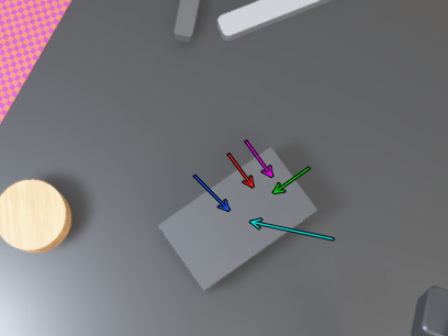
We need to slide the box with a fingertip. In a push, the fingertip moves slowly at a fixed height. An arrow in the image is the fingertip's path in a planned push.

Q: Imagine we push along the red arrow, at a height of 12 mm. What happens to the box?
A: It slides, and turns clockwise by about 15° (seen from above).
